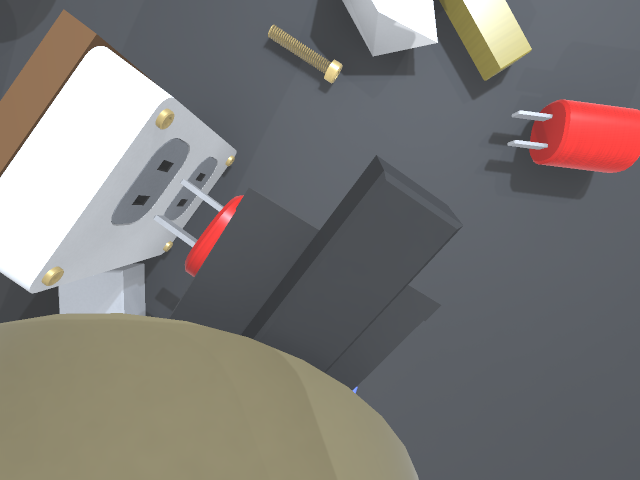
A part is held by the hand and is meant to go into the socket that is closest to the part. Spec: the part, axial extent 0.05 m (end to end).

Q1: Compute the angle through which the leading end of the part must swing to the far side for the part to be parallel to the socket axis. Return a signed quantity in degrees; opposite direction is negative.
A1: 0
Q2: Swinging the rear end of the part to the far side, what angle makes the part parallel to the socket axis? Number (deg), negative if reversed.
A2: 0
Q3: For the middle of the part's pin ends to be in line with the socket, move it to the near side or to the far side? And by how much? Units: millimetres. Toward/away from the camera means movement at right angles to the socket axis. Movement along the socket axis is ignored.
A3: far side, 5 mm
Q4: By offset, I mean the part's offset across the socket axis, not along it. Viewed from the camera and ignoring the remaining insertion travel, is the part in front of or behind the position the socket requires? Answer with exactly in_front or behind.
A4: in_front
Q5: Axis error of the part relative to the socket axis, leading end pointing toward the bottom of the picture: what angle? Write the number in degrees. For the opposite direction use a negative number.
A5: 0
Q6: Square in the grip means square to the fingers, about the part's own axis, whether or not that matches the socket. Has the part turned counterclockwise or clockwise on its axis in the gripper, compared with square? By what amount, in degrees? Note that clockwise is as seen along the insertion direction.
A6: clockwise, 23°
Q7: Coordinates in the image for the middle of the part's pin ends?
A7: (170, 199)
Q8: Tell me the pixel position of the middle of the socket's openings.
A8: (153, 183)
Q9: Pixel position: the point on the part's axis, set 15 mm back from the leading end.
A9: (213, 229)
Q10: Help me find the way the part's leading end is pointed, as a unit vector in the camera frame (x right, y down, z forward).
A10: [-0.80, -0.59, -0.07]
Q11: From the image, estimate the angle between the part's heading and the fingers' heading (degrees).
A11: 78°
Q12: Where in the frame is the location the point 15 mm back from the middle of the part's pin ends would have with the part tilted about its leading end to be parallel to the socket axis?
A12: (213, 229)
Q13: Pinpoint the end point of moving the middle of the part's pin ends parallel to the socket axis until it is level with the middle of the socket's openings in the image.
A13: (147, 182)
